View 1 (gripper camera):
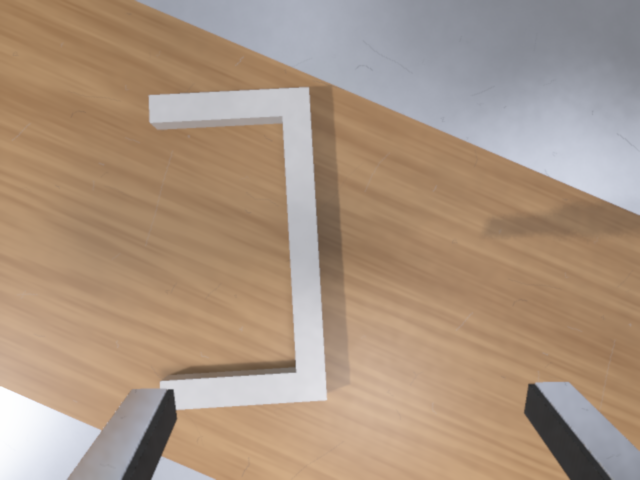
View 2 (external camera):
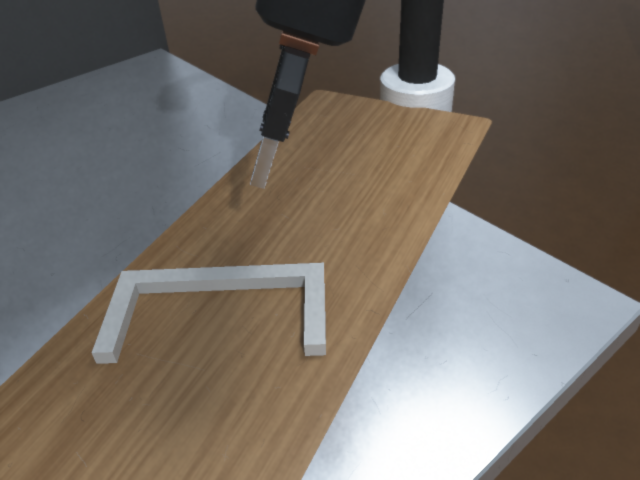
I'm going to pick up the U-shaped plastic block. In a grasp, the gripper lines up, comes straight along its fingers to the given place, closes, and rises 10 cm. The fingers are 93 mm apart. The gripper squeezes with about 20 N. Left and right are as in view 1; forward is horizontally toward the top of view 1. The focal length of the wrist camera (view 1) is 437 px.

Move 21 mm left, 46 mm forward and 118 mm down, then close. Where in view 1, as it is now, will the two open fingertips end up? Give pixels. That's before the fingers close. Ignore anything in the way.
(206, 245) and (378, 244)

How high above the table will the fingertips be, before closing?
6 mm

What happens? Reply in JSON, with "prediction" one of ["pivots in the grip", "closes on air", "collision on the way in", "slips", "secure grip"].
{"prediction": "secure grip"}

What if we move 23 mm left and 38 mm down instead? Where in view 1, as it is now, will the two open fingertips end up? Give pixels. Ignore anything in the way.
(142, 368) and (407, 364)

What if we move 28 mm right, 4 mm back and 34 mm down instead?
(289, 384) and (558, 379)
